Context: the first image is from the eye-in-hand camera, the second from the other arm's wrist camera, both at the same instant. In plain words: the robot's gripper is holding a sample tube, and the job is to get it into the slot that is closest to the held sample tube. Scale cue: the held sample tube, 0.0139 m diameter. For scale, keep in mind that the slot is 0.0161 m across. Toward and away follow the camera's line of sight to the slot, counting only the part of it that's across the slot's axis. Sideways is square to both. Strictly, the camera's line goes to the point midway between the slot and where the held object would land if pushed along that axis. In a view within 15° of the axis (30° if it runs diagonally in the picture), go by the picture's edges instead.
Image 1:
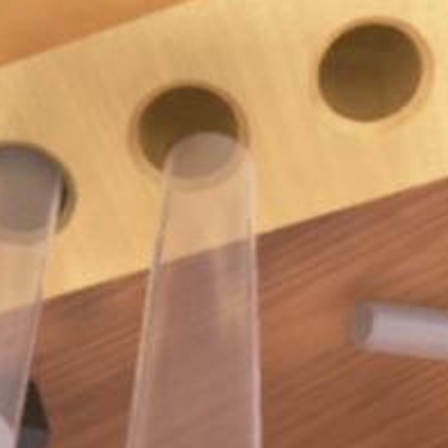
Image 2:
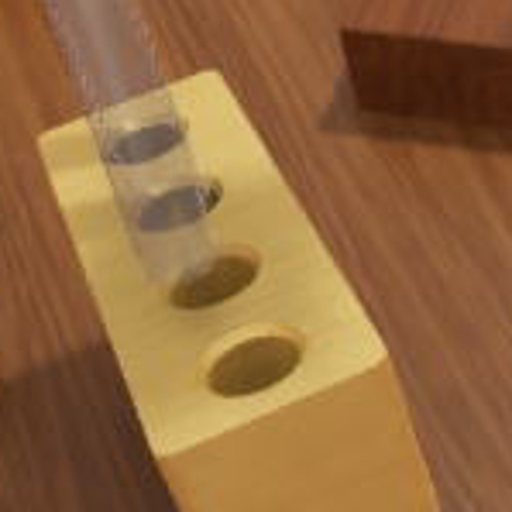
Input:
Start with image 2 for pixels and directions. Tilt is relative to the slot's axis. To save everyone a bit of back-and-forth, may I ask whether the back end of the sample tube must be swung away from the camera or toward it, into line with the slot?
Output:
Toward
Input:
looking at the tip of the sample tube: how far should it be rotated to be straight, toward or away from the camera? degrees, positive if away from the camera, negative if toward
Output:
+2°
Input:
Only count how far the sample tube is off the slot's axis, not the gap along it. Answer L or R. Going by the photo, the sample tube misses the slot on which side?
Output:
L
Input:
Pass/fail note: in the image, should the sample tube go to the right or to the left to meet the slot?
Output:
To the right
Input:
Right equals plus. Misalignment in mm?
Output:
-4.0 mm
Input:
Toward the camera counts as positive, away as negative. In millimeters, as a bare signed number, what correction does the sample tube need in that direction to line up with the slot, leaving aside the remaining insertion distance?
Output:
-2.1
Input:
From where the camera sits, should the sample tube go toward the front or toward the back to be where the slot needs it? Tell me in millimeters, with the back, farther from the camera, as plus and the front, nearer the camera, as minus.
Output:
+2.1 mm
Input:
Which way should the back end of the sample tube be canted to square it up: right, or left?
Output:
It should be canted left.
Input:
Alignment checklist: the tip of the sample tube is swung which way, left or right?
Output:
left
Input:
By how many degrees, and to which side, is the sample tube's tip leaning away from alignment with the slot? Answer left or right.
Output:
3 degrees, left
